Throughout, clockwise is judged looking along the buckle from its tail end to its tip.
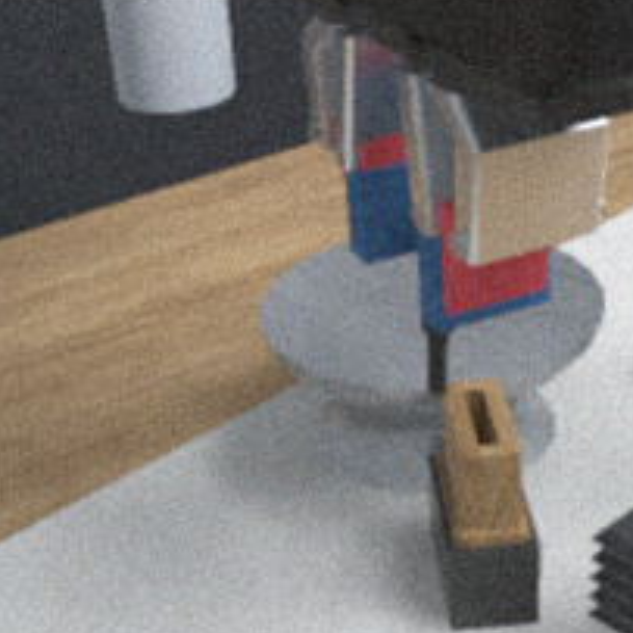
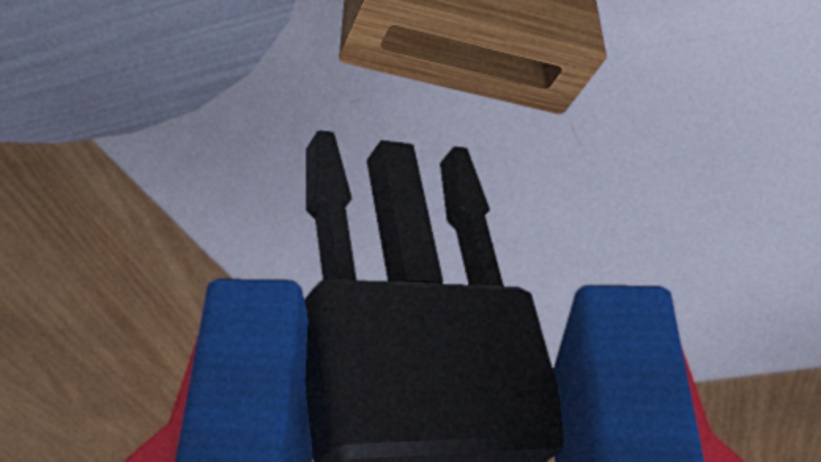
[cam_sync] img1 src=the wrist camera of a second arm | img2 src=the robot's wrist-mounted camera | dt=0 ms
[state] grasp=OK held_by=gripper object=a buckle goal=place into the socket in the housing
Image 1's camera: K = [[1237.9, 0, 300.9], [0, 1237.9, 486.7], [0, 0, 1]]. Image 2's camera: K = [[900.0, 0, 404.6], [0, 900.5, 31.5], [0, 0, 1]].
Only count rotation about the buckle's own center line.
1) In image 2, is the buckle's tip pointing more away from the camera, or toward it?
Away

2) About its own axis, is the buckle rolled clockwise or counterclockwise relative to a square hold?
Clockwise
